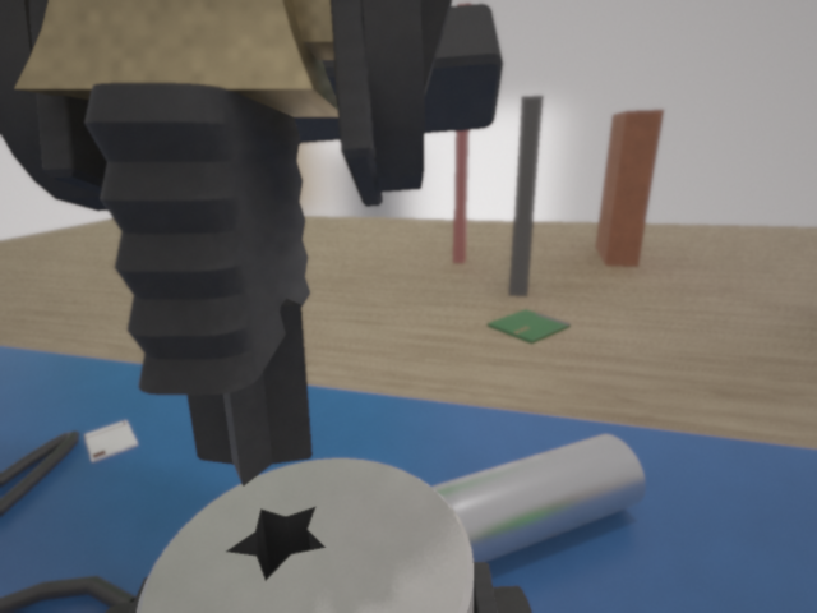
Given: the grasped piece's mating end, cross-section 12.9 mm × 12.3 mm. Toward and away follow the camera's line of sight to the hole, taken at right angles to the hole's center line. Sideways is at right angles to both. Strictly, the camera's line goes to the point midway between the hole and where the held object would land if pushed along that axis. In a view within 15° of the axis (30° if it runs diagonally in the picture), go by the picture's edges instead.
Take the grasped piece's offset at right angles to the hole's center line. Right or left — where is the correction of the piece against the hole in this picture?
Right

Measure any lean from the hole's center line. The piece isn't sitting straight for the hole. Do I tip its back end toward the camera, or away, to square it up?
Away

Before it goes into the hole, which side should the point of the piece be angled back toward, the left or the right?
It should be angled back toward the right.

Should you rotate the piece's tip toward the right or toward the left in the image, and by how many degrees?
Toward the right, 2°

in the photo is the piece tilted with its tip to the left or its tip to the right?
left

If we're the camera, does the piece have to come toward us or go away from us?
away from us

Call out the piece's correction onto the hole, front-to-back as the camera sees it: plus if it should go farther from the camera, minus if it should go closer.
+4.5 mm
